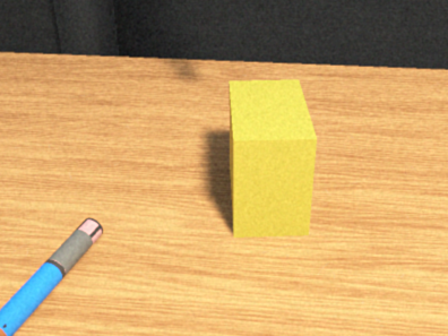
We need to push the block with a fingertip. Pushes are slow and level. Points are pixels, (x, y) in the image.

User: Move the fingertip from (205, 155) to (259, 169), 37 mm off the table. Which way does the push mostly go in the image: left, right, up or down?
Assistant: right

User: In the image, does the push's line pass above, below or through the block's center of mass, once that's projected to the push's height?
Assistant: Below it

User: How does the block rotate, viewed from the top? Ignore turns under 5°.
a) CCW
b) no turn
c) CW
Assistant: a
